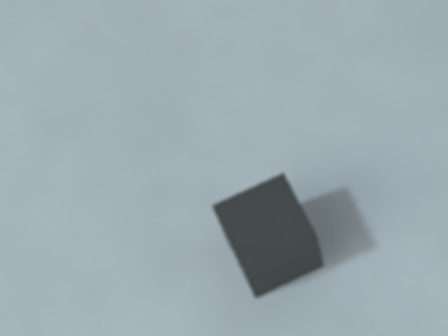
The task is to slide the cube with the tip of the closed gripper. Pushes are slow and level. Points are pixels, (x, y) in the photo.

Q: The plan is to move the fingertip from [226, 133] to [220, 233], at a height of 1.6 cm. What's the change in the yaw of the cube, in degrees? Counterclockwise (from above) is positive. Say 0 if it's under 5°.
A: 44
